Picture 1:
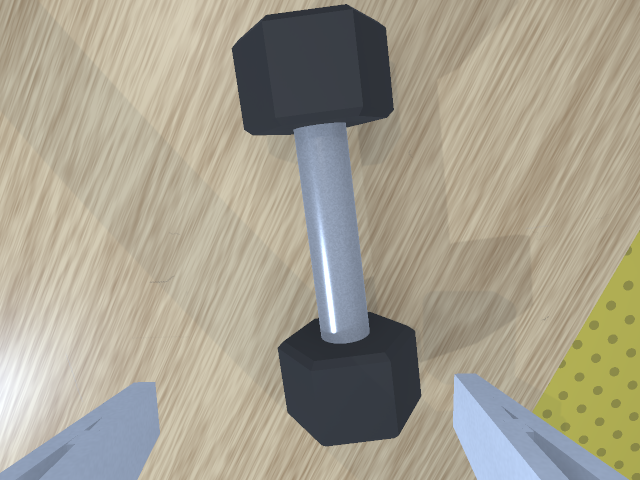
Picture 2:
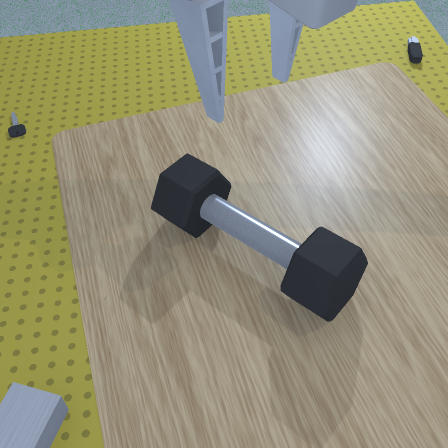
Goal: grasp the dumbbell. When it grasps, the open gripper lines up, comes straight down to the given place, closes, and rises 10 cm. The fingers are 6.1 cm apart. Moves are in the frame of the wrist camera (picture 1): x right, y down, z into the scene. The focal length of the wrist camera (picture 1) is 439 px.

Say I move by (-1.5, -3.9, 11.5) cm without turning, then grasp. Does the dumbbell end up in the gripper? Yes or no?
No
